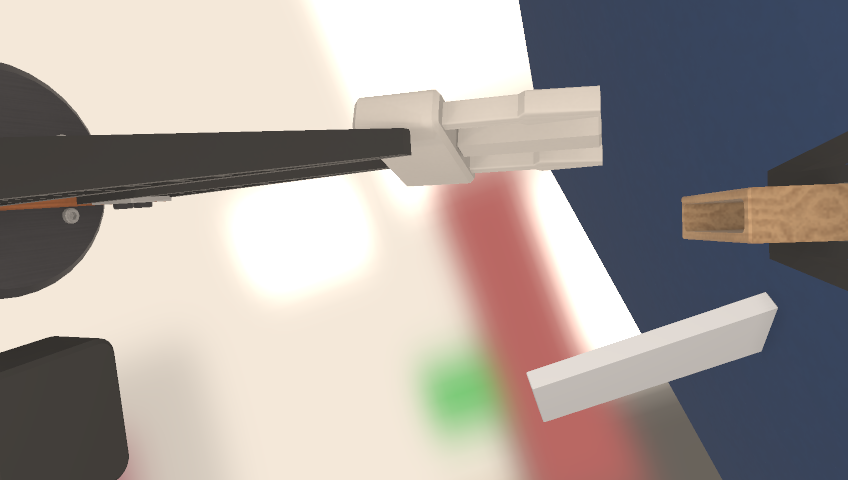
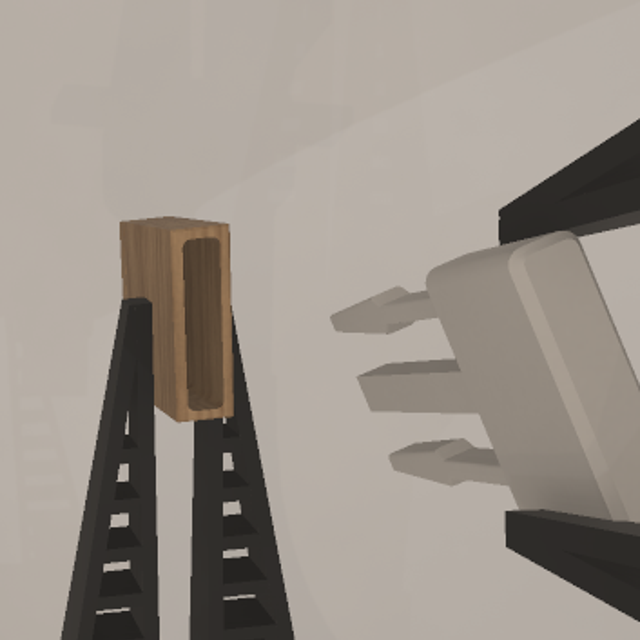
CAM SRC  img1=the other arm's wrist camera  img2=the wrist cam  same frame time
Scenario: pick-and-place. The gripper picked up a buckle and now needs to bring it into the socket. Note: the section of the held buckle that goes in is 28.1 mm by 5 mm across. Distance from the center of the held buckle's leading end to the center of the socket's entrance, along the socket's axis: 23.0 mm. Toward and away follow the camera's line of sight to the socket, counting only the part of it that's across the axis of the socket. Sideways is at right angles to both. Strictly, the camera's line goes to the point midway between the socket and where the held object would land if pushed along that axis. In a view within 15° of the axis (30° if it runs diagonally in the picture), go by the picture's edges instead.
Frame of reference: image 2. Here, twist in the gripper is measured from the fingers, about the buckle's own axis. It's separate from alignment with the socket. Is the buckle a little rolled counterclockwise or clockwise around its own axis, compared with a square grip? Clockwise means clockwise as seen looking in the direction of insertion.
counterclockwise

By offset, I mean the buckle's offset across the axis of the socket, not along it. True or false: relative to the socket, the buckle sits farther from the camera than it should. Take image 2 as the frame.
True

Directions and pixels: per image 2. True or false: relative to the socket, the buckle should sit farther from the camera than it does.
False

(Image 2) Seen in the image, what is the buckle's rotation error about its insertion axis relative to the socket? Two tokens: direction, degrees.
anticlockwise 17

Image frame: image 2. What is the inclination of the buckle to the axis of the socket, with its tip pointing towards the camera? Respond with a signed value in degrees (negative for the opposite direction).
-6

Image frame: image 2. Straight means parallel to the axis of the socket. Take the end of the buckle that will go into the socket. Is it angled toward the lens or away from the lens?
Away from the lens

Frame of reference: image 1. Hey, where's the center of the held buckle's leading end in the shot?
(601, 129)

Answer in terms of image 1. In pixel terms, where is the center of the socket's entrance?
(710, 216)

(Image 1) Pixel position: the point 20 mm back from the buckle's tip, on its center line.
(499, 137)

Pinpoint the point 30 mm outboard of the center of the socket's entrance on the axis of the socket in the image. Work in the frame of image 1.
(561, 222)

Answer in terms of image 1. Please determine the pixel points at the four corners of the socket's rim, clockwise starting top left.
(684, 204), (744, 198), (744, 233), (684, 231)

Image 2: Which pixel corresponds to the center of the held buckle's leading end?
(377, 387)

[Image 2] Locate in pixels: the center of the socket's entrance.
(203, 325)

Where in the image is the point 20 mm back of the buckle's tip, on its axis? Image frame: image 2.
(455, 385)

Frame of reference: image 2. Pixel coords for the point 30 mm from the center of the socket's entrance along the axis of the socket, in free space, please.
(276, 356)

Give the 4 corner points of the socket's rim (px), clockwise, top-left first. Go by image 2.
(182, 240), (219, 235), (224, 408), (187, 412)

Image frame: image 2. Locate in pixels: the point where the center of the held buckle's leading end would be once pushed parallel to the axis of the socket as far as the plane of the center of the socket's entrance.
(308, 360)

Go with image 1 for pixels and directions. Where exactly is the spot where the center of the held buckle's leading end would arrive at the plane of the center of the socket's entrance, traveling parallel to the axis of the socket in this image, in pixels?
(725, 122)
